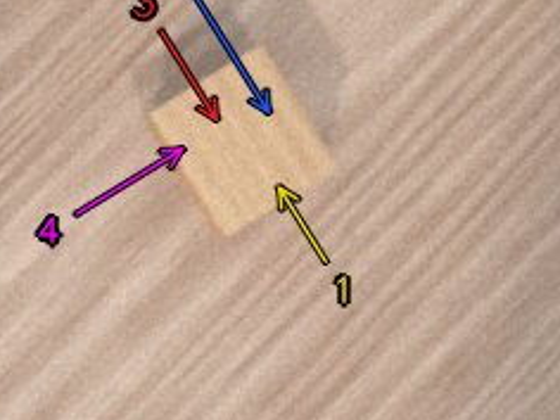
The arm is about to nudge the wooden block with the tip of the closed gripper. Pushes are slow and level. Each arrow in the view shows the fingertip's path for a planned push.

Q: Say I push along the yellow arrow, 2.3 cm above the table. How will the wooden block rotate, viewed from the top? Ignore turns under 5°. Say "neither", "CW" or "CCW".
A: neither
